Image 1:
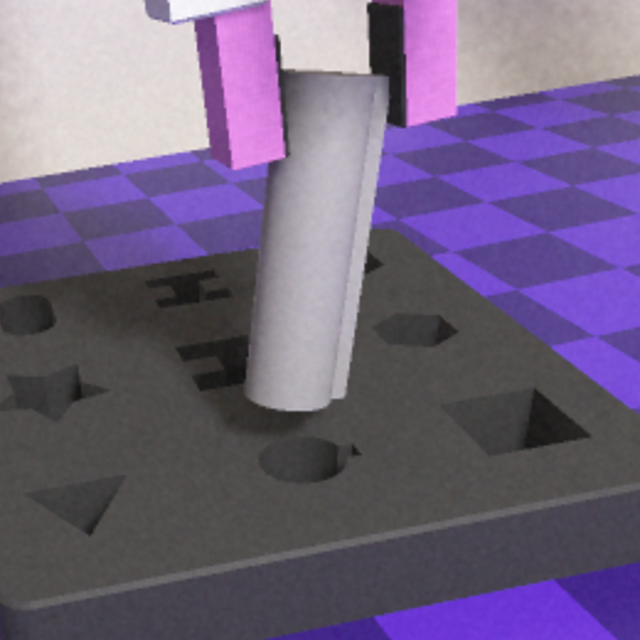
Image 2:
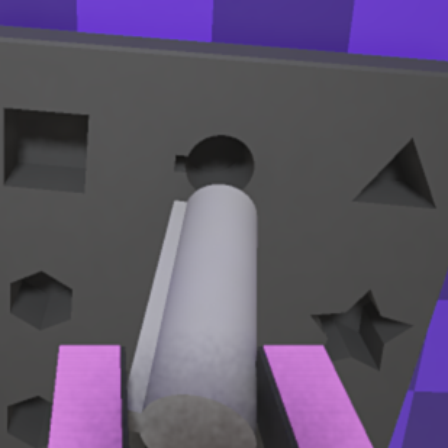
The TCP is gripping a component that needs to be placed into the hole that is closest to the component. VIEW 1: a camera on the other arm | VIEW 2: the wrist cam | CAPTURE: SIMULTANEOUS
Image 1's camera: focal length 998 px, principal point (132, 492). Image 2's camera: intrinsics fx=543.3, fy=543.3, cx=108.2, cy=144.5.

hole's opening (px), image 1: (302, 459)
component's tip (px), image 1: (287, 395)
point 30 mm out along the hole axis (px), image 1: (303, 366)
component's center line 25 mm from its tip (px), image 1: (297, 311)
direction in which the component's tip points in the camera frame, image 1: [-0.05, 0.90, 0.43]
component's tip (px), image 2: (220, 215)
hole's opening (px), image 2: (219, 167)
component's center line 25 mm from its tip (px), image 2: (215, 258)
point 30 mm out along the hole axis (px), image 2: (230, 203)
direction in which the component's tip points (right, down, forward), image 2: [0.24, -0.43, 0.87]
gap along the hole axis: 14 mm
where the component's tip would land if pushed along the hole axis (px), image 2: (215, 197)
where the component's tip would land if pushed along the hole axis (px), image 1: (287, 438)

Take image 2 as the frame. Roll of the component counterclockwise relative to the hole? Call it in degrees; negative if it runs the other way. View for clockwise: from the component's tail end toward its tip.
1.0

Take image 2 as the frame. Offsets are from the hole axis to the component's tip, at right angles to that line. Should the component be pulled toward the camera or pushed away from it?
pulled

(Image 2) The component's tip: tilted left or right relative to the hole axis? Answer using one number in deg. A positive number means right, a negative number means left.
11.0

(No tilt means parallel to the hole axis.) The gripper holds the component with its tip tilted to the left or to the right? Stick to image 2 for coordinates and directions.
The tip is tilted to the right.

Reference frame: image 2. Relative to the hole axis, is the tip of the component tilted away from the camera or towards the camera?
towards

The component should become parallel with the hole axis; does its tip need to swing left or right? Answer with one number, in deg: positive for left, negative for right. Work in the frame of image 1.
-6.4

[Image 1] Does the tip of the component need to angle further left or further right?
Further right

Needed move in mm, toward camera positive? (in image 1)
12 mm

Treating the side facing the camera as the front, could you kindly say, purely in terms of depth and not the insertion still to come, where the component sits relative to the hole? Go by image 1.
Behind it
